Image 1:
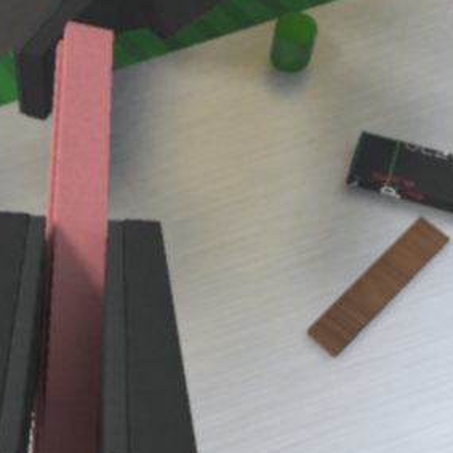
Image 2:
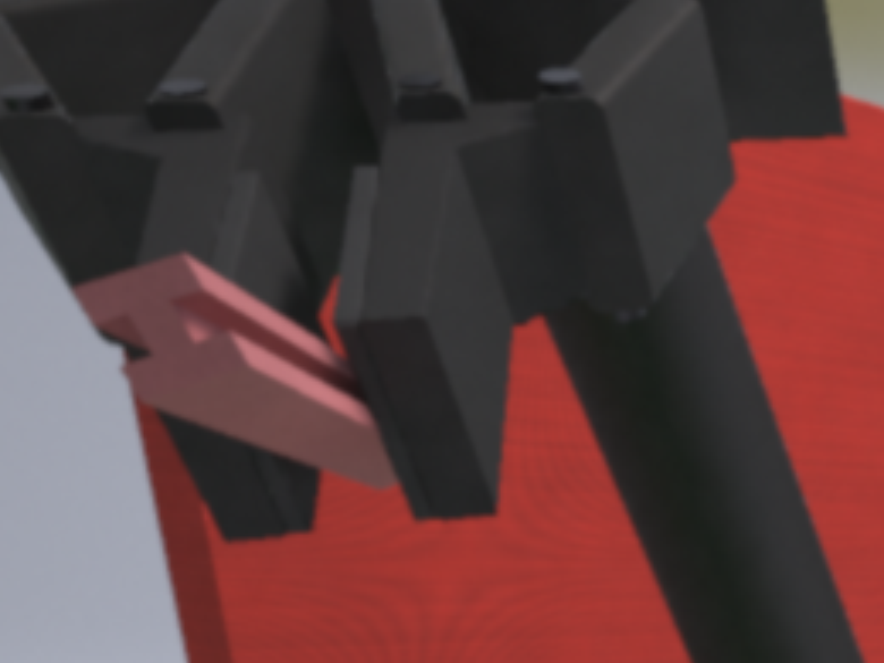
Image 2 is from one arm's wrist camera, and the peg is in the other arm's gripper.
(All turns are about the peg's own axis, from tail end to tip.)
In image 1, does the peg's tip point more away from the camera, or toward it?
away

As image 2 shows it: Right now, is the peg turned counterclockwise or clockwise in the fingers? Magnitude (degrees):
14° counterclockwise

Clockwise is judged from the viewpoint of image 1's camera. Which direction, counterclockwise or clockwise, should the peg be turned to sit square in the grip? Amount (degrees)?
14° counterclockwise

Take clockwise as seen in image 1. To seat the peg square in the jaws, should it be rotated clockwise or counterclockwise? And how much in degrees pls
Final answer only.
14° counterclockwise

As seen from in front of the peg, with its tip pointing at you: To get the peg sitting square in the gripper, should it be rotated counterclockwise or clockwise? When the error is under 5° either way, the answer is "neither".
clockwise
